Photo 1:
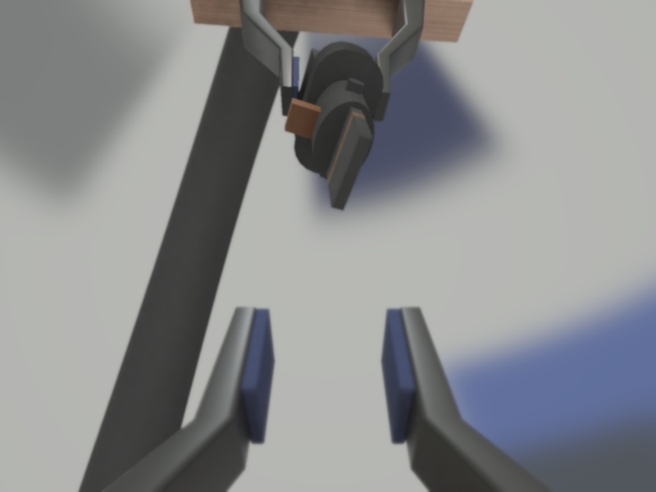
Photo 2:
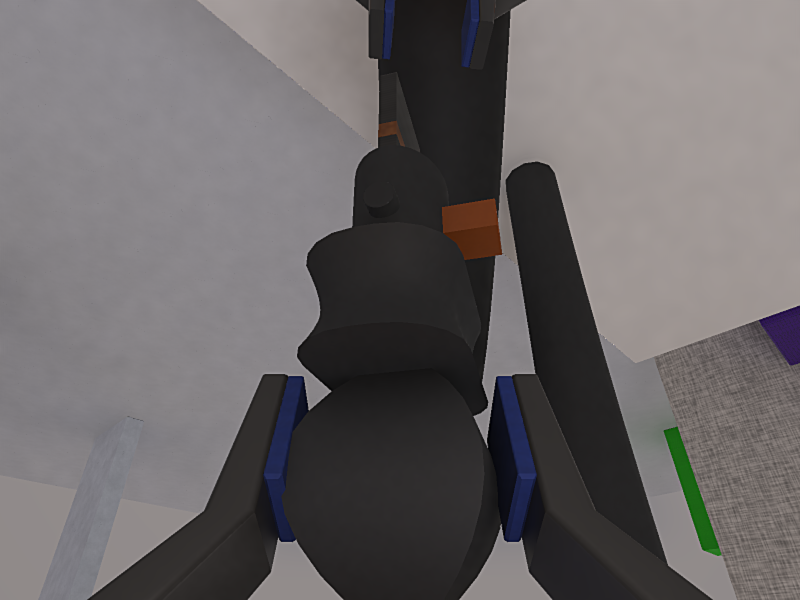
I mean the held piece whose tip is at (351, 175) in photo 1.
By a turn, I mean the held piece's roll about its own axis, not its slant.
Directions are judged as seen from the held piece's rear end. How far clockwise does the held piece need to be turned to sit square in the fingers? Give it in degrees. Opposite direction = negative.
14
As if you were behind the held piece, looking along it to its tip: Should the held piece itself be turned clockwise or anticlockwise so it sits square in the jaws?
Clockwise
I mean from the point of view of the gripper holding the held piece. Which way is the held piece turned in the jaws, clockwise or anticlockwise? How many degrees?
Anticlockwise, 14°
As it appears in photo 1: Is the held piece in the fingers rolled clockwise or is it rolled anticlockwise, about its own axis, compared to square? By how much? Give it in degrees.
Clockwise, 14°
